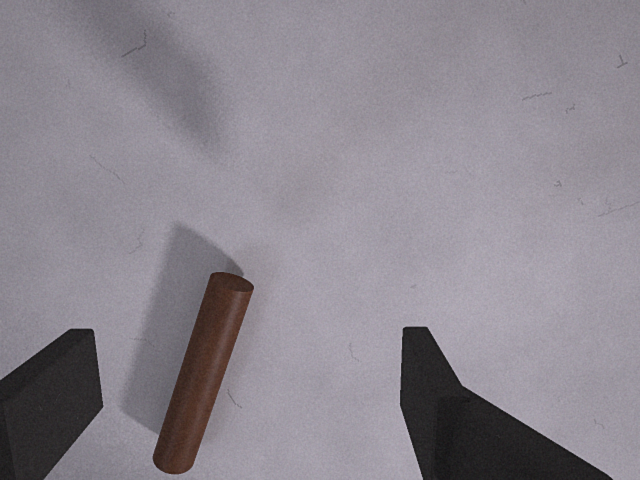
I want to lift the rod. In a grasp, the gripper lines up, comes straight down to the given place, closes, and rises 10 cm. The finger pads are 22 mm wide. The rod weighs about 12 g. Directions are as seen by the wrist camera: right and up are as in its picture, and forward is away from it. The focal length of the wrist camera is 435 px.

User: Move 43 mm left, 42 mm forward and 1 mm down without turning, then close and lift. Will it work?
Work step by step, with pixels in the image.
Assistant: Open fingertips: (41, 340) and (266, 338)
Their height above the table: 15 mm
Way in: clear.
The fingers overlap it by 2 mm from their tips.
They meet a corner or a slope.
That's too steep for friction to hold.
Answer: No.
